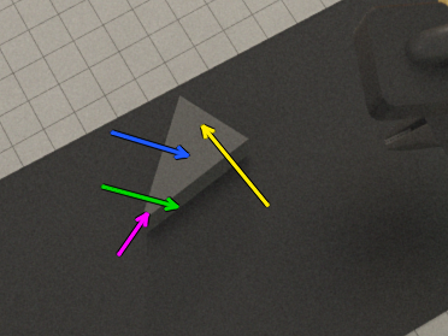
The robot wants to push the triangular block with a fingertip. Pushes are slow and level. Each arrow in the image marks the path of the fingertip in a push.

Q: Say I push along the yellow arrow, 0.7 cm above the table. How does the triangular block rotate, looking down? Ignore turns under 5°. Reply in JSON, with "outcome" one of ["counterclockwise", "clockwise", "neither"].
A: {"outcome": "counterclockwise"}
